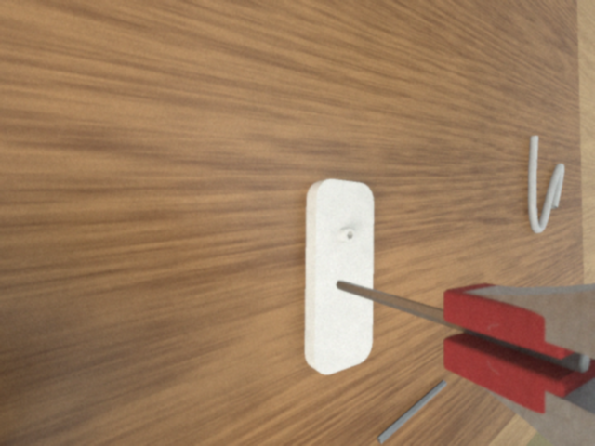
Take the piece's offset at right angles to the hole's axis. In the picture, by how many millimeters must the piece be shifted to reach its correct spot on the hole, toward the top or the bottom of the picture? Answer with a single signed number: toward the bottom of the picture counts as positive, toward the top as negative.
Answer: -18.0 mm
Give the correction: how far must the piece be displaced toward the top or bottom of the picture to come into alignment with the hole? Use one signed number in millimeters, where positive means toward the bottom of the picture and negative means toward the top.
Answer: -18.0 mm
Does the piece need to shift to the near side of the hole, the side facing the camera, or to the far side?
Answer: far
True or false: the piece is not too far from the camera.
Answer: True
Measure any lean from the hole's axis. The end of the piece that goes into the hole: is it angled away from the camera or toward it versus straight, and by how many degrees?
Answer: Away from the camera, 6°
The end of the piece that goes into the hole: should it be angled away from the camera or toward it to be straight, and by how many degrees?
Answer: Toward the camera, 6°
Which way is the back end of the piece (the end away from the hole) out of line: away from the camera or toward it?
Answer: Toward it
